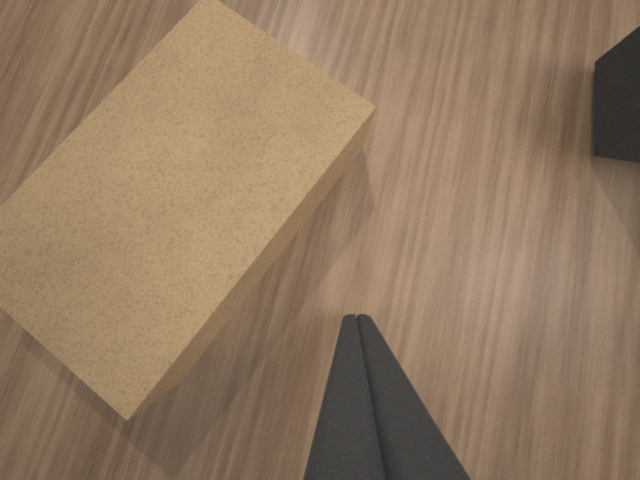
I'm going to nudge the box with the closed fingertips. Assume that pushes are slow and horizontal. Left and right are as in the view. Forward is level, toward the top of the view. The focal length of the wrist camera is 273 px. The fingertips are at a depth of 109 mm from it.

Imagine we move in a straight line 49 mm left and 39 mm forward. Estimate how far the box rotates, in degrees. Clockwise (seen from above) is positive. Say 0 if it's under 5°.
0

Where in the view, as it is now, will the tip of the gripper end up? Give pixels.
(238, 222)
